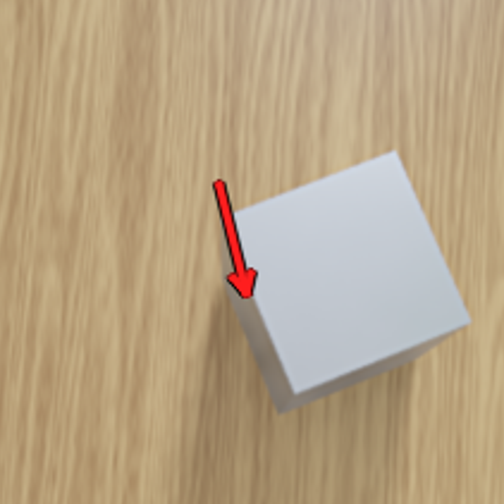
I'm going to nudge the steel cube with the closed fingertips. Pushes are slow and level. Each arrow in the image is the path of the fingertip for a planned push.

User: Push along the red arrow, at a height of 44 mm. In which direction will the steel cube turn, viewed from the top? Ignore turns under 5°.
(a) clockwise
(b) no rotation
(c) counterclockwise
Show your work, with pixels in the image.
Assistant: The push goes from [219, 183] to [246, 293].
In the image, it goes mostly down.
The center of mass is at [330, 297]. Projected to the push's height, it's at [336, 287].
The push's line passes left of the center of mass.
Pushing down, left of the center of mass, turns it counterclockwise.
Answer: c
